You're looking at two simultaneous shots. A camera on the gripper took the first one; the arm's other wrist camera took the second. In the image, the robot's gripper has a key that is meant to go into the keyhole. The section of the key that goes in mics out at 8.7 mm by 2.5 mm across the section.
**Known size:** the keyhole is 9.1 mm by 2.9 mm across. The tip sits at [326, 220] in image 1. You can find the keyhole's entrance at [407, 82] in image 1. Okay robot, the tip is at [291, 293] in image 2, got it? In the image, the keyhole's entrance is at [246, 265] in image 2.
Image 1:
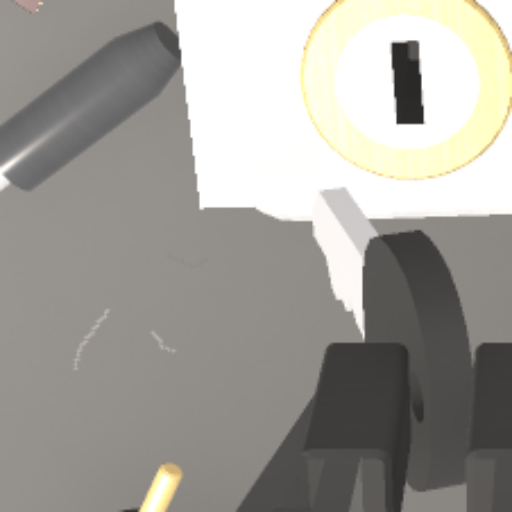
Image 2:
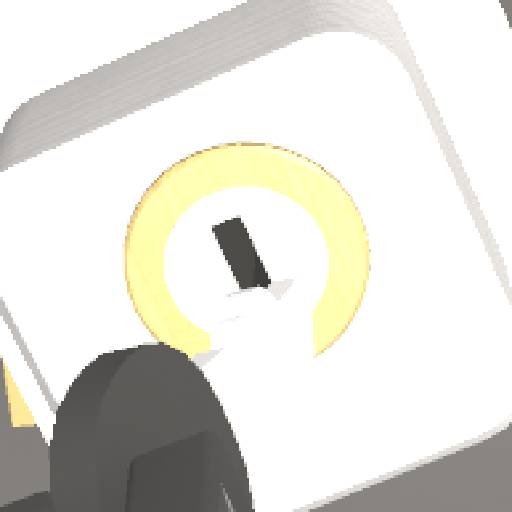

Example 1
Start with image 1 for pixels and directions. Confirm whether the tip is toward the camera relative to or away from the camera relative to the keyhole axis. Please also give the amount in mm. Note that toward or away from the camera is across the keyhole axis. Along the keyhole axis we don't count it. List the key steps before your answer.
Image 1: tip at [326, 220], keyhole at [407, 82]
Image 2: tip at [291, 293], keyhole at [246, 265]
Let g be the gap along the axis, d the offset away from image 1's camera, and s the offset to the right in image 1
s ≈ -4.7 mm
In image 1 it looks 13.9 mm out along the axis: 0.36 g + 0.93 d + 0.03 s = 13.9
In image 2 it looks 2.1 mm out along the axis: 0.34 g - 0.93 d + 0.17 s = 2.1
Solving: g = 24.2 mm, d = 5.7 mm
Answer: away, 5.7 mm
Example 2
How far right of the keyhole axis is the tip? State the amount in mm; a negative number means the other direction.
-4.7
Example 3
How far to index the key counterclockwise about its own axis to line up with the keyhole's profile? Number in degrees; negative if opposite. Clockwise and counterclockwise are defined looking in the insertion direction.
2
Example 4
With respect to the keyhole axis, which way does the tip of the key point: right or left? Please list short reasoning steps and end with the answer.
Tip at [326, 220]
30 mm back along its center line: [417, 362]
If it were straight, that would be at [285, 378]
The difference has a component of 125.3 px right
At about 12.78 px/mm, that's 125.3 / 12.78 = 9.8 mm
Its rear end leans asin(9.8 / 30) = 19° that way, so its tip points left
Answer: left
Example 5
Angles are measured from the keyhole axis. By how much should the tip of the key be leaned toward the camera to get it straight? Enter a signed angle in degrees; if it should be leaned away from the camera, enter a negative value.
6°
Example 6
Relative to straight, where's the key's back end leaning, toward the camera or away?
It's leaning toward the camera.
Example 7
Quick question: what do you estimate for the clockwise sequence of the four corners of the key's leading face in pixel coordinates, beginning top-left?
[312, 209], [338, 205], [339, 231], [313, 235]
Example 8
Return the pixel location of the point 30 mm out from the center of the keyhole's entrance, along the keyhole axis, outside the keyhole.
[384, 201]
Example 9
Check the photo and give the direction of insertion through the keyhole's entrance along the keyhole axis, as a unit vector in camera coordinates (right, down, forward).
[0.00, -0.43, 0.91]
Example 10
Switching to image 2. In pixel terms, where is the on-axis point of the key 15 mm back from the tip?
[228, 388]
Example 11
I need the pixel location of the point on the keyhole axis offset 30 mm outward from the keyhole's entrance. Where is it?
[240, 397]
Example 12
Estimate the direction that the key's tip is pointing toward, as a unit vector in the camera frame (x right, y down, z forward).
[0.32, -0.48, 0.81]
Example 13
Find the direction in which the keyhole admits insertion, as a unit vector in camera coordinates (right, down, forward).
[0.01, -0.38, 0.93]
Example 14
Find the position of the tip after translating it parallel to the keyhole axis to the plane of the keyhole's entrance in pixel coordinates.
[289, 196]
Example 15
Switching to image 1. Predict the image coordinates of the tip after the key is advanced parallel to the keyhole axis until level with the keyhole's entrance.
[350, 123]
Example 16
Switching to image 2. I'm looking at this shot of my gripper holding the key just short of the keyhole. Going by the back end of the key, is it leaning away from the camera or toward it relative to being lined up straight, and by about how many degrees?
Away from the camera, 9°
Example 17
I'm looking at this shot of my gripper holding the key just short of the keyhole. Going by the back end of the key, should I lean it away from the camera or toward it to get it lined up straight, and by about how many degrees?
Toward the camera, 9°
